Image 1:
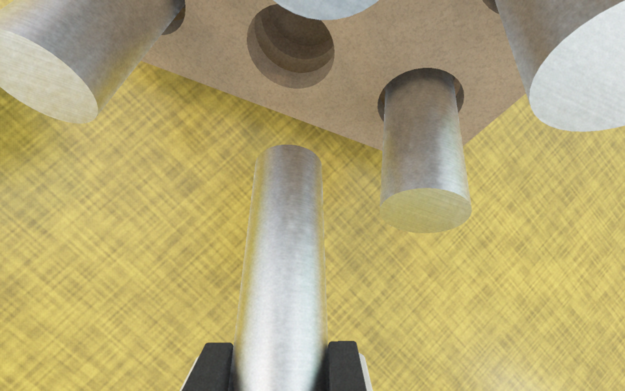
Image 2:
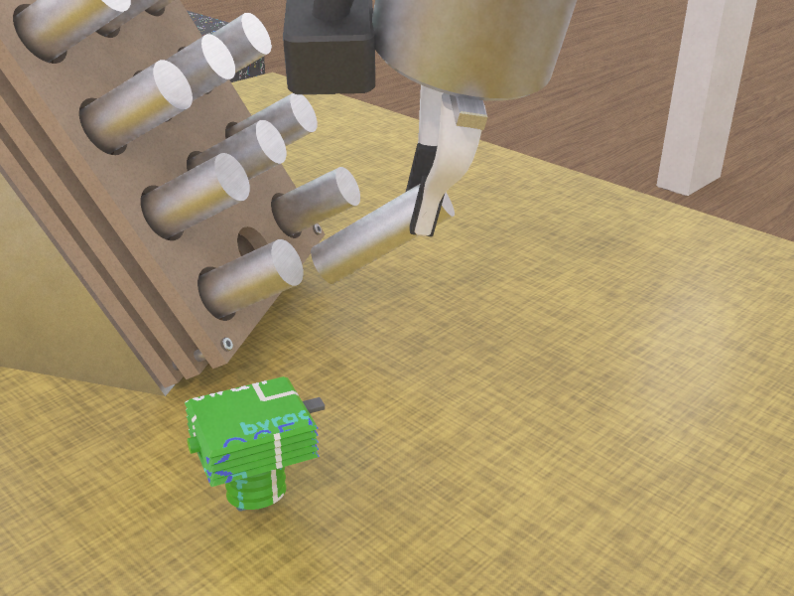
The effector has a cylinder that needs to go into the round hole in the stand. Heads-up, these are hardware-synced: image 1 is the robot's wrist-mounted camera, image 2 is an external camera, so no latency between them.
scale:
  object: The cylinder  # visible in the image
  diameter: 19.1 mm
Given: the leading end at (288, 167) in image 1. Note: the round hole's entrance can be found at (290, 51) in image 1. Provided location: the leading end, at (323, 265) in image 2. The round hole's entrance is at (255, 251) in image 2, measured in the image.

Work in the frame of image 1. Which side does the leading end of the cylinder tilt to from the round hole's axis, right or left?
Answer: Left
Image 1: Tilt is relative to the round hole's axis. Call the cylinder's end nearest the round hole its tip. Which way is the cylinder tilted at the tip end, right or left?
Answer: Left
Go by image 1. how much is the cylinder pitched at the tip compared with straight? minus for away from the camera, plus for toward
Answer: -3°
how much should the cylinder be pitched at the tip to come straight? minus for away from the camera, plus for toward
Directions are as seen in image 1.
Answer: +3°
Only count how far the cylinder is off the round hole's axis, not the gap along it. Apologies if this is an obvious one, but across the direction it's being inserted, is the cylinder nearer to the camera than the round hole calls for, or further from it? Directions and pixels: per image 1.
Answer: further
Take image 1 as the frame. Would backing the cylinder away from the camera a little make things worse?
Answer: Yes
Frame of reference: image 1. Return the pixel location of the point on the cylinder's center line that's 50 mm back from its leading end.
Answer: (280, 364)
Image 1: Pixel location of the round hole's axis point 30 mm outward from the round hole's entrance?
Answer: (261, 133)
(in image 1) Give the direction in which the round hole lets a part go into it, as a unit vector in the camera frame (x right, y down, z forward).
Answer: [0.16, -0.83, 0.54]
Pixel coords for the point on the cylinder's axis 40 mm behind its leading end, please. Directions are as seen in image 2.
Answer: (397, 222)
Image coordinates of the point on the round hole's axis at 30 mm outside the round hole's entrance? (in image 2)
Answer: (308, 226)
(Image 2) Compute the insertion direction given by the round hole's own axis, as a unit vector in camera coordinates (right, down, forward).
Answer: [-0.83, 0.33, 0.45]
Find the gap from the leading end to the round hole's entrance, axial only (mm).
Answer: 20 mm
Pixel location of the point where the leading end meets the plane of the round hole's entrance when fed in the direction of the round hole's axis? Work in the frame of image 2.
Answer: (288, 280)
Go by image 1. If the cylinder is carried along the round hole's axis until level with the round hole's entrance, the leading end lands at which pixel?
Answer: (301, 119)
